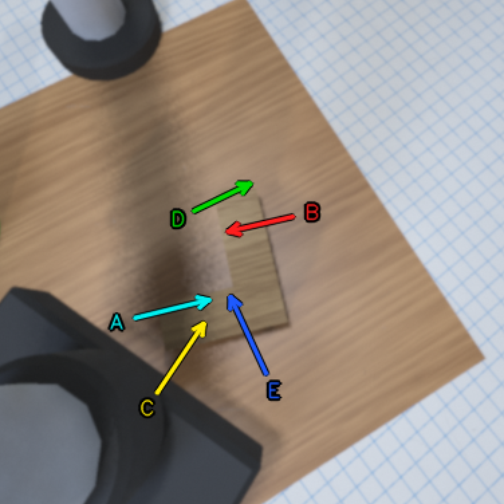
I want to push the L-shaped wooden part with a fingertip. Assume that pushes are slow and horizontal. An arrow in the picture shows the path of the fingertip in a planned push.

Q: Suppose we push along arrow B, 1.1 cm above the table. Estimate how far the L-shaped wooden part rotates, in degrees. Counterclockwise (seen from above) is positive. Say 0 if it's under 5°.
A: 30
